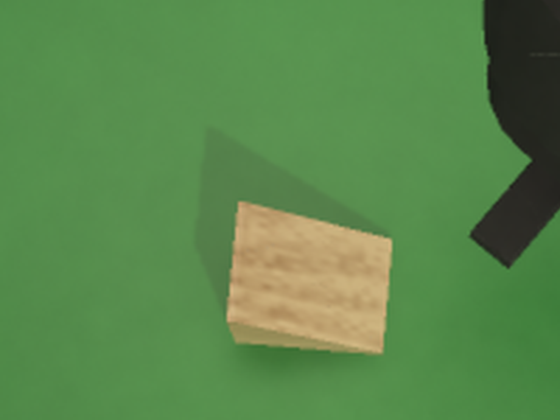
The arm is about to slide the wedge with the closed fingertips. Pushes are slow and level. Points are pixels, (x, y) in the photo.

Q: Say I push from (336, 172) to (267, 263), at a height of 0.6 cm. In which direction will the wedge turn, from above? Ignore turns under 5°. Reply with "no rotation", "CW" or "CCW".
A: CCW
